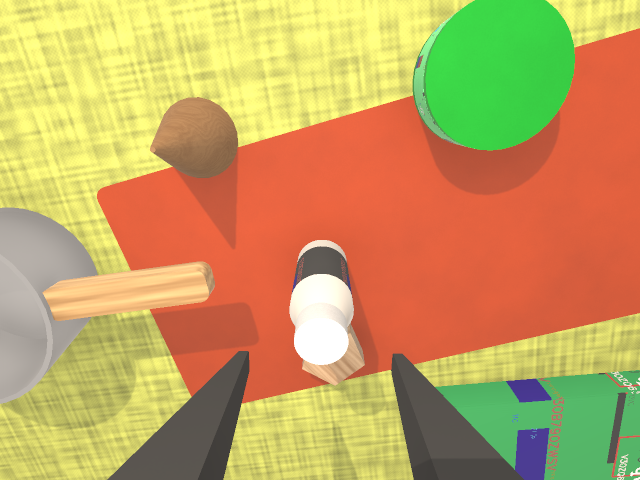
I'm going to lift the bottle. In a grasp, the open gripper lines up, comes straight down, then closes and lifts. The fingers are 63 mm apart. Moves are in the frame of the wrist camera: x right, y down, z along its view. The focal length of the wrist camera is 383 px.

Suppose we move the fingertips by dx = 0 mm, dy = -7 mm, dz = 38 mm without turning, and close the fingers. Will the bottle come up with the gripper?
Yes.
